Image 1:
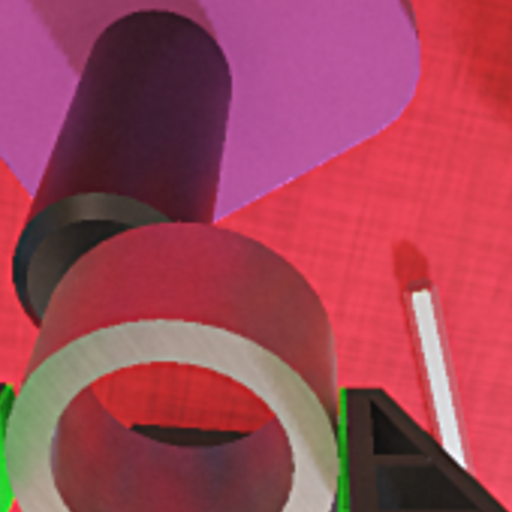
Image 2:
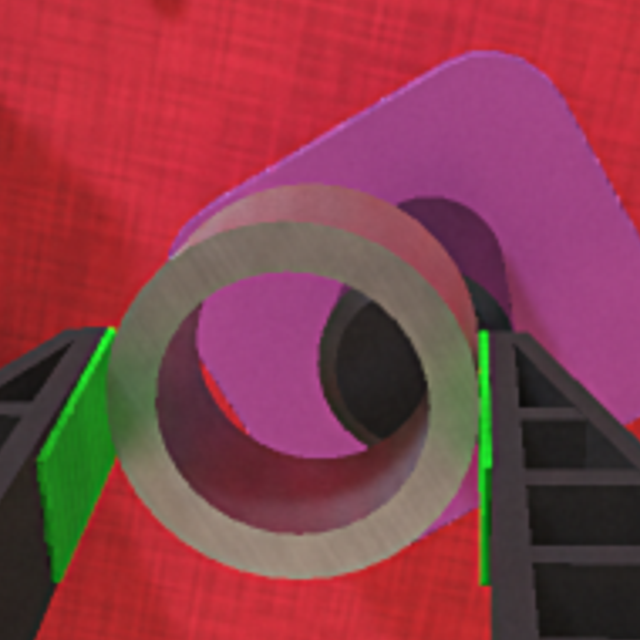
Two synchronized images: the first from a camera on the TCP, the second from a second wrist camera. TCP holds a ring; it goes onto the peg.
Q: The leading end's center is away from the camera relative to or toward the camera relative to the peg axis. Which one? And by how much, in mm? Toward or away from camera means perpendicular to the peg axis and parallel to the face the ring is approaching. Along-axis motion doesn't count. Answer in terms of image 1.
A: 1.4 mm away

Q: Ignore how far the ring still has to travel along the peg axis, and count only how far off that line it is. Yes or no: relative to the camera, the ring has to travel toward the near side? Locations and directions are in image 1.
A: Yes

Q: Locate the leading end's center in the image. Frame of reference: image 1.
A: (189,357)

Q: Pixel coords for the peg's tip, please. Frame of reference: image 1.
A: (105,290)

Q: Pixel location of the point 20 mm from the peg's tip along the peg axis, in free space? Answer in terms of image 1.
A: (78,392)

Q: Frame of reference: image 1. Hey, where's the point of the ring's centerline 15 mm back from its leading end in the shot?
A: (177,435)

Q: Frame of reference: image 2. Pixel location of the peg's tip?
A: (418,368)

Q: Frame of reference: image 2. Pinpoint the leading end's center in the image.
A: (316,345)

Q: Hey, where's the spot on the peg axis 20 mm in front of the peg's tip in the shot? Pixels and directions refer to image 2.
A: (411,419)

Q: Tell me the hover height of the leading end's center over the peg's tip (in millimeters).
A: 7.4

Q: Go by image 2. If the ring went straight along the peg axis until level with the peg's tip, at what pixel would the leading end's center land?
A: (323,330)

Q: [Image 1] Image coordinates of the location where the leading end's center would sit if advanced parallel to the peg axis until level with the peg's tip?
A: (195,322)

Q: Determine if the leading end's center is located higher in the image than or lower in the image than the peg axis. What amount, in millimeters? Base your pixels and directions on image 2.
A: 4.0 mm higher

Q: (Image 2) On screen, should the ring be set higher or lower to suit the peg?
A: lower
